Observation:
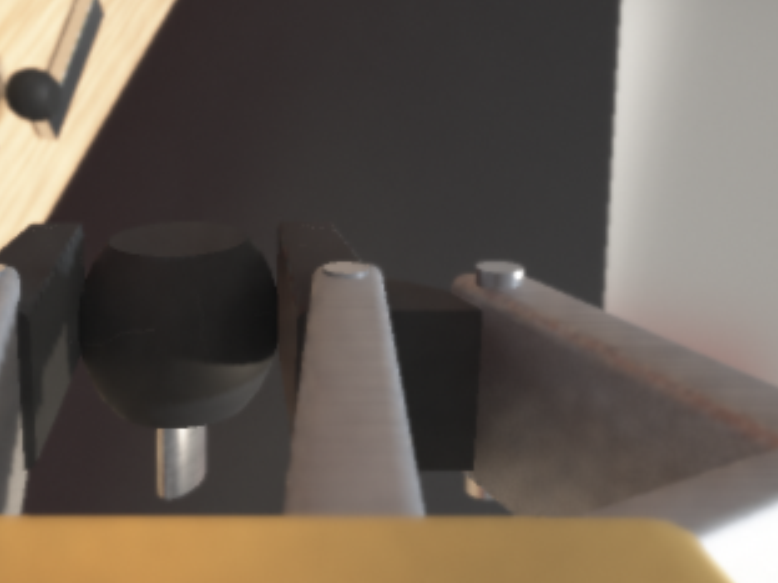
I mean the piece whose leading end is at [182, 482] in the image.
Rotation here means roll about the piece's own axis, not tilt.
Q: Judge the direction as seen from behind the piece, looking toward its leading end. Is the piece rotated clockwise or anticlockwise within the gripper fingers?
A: Clockwise
